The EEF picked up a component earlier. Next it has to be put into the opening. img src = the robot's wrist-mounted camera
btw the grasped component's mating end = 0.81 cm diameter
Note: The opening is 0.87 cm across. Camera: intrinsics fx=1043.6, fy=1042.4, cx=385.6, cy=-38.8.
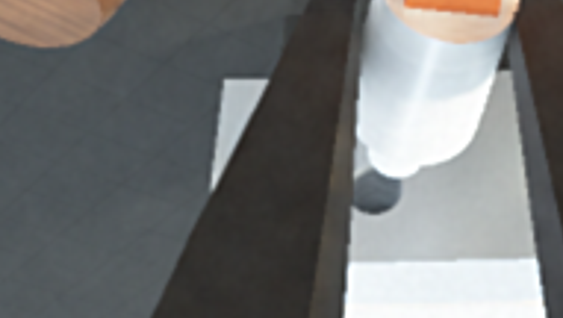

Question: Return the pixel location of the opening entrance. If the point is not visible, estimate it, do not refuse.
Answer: (374, 189)

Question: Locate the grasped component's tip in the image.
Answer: (394, 153)

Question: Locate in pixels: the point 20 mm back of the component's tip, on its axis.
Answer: (420, 76)

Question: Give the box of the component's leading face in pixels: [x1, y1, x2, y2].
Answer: [369, 130, 420, 176]

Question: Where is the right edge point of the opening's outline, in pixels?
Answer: (402, 185)

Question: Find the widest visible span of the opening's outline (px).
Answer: 57

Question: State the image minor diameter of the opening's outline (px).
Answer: 50

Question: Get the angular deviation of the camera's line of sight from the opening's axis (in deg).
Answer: 29

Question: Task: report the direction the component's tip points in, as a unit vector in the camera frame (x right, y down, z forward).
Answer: [-0.16, 0.64, 0.75]

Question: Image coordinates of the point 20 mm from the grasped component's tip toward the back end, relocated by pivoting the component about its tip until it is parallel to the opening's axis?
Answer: (387, 74)

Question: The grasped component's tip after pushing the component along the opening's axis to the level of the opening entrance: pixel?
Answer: (398, 188)

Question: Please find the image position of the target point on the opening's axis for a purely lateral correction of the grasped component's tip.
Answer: (370, 153)

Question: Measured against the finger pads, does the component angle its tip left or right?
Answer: Left

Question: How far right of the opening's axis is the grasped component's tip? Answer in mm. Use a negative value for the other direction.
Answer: 3.6

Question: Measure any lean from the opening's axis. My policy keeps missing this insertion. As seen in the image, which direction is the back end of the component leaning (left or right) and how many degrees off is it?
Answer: Right, 12 degrees

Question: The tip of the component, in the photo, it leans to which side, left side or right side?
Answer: left

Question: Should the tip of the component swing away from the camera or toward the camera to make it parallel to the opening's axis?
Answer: Toward
